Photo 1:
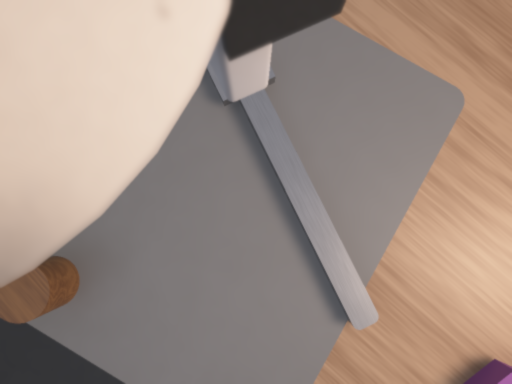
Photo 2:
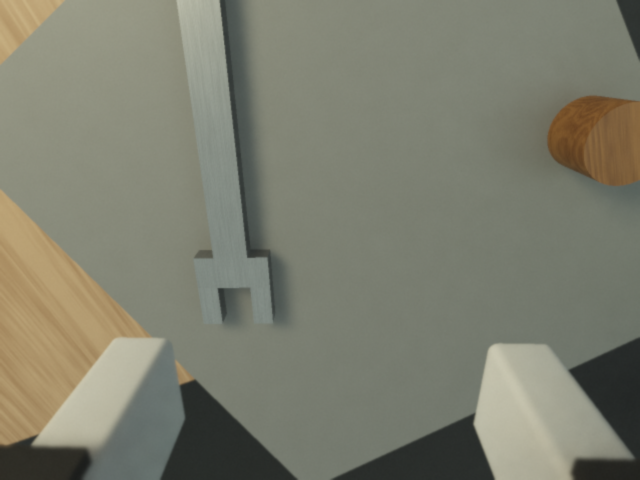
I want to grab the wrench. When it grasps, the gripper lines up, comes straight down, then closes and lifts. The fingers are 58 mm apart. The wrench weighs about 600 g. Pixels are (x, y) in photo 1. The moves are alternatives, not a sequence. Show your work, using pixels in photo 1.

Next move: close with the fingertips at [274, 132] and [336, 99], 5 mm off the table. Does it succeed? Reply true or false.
Way in: a finger hits the wrench at [267, 122].
Answer: false

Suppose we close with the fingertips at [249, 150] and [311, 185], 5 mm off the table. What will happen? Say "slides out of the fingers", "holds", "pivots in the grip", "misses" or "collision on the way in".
Way in: a finger hits the wrench at [319, 198].
Answer: collision on the way in

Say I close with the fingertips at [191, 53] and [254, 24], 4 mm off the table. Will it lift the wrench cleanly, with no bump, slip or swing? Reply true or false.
Way in: clear.
The fingers overlap it by 8 mm from their tips.
Width at the pads: 46 mm
Once gripped, the pads press on it head-on.
Weight: about 600 g
Center of mass: [285, 163], 113 mm horizontally from the middle of where it's gripped
That's more twist than the pads can resist.
Answer: false
